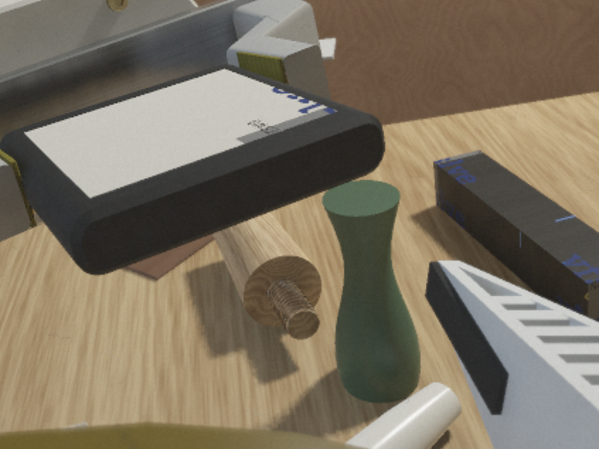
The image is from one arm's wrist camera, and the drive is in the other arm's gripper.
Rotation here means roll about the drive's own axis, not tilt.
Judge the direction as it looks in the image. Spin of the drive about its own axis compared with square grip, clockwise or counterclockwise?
clockwise
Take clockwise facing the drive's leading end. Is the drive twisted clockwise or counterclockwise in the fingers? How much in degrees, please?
clockwise, 2°
